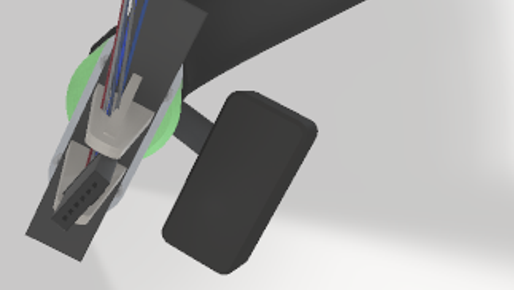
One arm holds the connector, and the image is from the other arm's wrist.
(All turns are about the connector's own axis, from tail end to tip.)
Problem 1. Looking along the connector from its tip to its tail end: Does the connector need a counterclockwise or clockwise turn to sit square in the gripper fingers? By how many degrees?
counterclockwise, 15.4°
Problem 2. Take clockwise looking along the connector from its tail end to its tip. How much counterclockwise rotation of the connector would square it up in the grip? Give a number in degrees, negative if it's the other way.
-15.4
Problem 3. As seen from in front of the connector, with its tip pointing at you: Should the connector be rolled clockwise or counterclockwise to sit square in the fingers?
counterclockwise
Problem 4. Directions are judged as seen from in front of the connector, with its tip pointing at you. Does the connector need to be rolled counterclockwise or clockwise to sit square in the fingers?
counterclockwise
